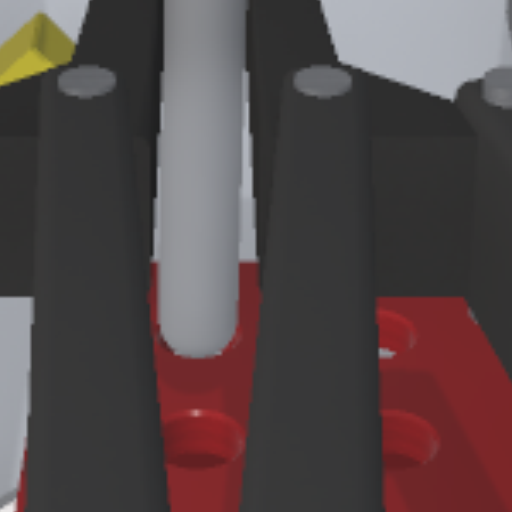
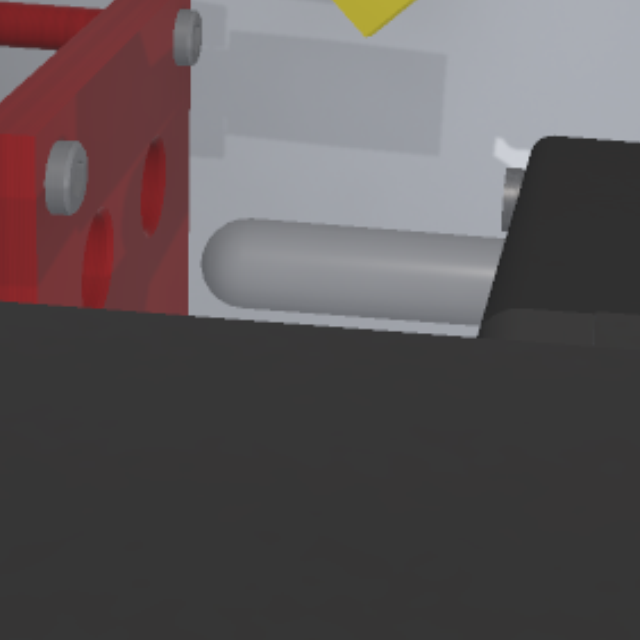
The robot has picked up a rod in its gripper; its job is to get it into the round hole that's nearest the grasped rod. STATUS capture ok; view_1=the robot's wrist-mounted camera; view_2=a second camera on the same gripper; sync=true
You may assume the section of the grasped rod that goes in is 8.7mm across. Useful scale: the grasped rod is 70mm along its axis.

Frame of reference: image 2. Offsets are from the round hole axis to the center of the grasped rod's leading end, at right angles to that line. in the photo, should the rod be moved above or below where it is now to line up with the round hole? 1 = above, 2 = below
2
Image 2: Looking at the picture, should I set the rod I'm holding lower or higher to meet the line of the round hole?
lower
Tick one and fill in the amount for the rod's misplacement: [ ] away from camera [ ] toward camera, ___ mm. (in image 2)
Away from camera, 2.7 mm
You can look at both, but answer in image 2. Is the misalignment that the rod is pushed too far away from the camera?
Yes
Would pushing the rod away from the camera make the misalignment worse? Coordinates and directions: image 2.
Yes
